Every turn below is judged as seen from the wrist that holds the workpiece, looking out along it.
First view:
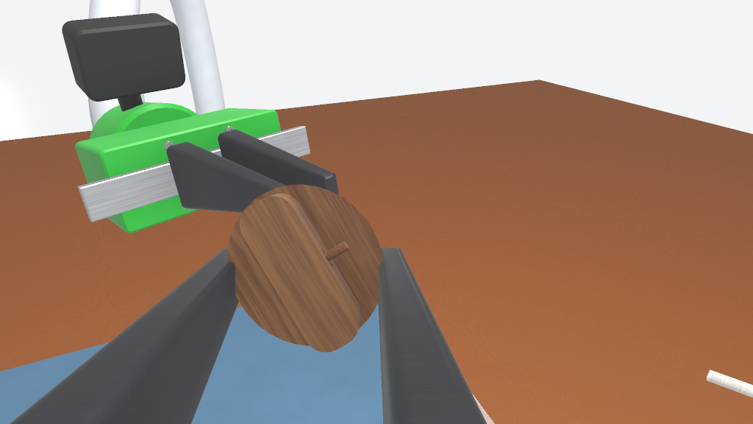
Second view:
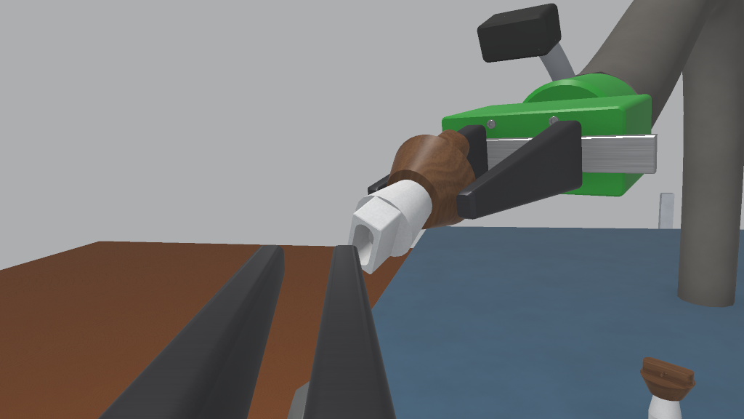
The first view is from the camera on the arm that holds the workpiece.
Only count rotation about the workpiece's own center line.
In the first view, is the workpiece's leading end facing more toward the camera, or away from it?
Away
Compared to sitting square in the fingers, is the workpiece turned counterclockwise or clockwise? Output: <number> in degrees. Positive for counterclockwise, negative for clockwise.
30
